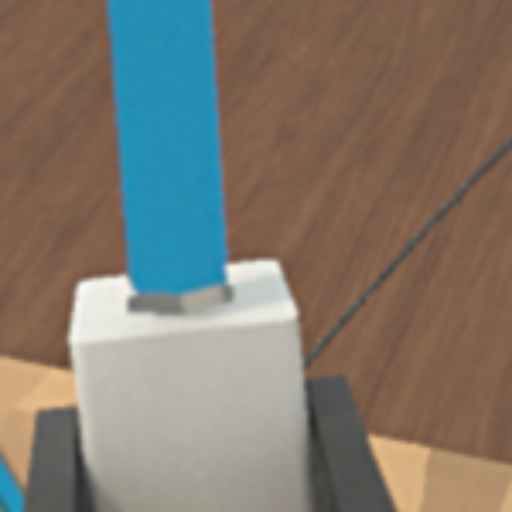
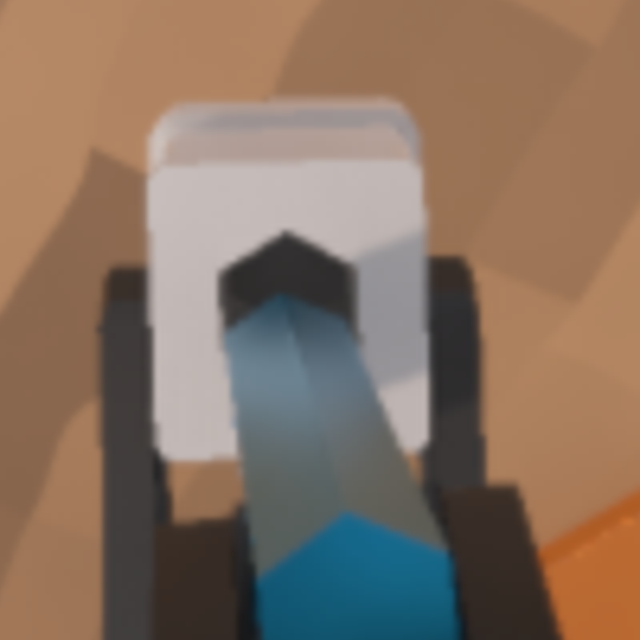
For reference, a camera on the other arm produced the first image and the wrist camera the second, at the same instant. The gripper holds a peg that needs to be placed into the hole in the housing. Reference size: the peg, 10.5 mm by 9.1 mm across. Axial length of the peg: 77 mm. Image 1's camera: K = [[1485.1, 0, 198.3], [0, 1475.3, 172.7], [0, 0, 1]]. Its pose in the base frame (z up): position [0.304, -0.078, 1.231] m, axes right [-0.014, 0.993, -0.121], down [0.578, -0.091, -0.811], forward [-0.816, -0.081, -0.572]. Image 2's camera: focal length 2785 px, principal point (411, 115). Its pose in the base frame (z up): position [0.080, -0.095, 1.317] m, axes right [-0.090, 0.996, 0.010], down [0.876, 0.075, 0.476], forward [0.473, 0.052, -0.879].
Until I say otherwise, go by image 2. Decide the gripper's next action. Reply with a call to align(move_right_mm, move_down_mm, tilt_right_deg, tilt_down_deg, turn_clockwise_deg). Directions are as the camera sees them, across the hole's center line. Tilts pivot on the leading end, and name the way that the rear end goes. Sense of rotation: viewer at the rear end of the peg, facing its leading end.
align(0.1, -3.5, -2, 0, 5)
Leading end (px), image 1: (176, 280)
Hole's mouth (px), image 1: (180, 298)
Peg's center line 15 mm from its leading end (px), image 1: (166, 125)
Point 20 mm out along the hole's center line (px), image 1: (158, 97)
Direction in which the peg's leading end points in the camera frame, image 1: [0.06, 0.98, 0.18]
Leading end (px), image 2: (288, 361)
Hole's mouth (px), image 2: (289, 309)
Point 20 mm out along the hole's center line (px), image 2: (290, 350)
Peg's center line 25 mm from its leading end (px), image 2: (304, 421)
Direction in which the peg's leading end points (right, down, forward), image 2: [-0.09, -0.07, 0.99]
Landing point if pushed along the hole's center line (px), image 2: (288, 356)
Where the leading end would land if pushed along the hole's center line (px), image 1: (180, 308)
